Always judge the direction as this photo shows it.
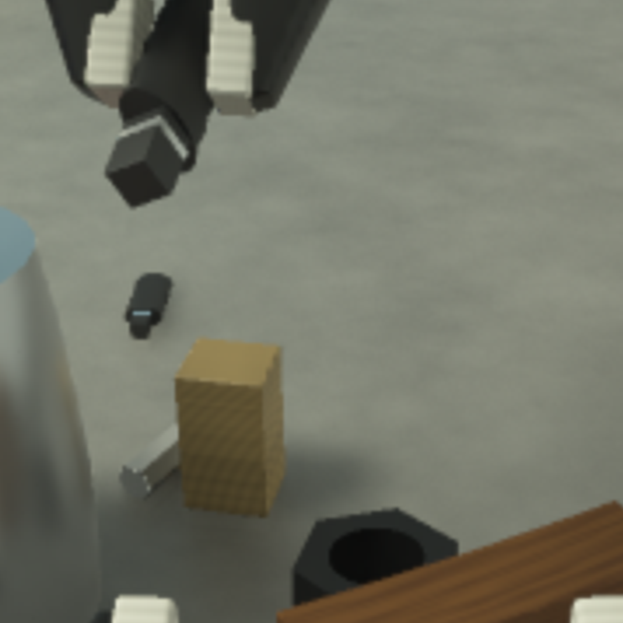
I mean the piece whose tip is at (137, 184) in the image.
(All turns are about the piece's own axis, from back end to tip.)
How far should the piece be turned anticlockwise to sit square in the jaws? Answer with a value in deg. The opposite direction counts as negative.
-31
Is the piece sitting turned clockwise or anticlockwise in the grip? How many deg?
31° anticlockwise
